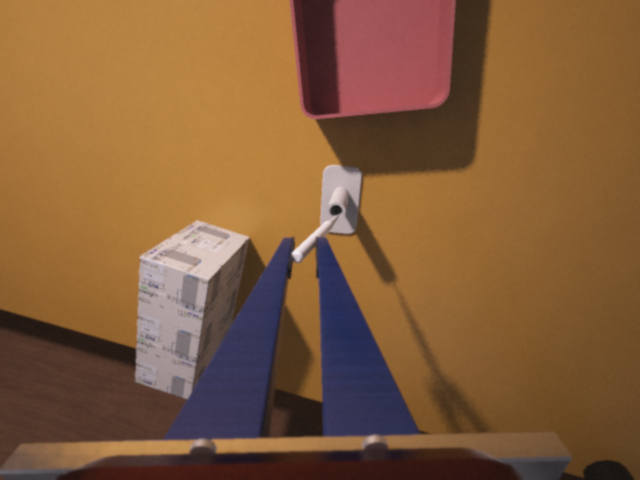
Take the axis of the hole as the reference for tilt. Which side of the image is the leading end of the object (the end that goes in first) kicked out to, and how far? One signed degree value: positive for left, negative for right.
-10°

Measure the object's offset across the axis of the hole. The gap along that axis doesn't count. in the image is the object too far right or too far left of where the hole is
too far right
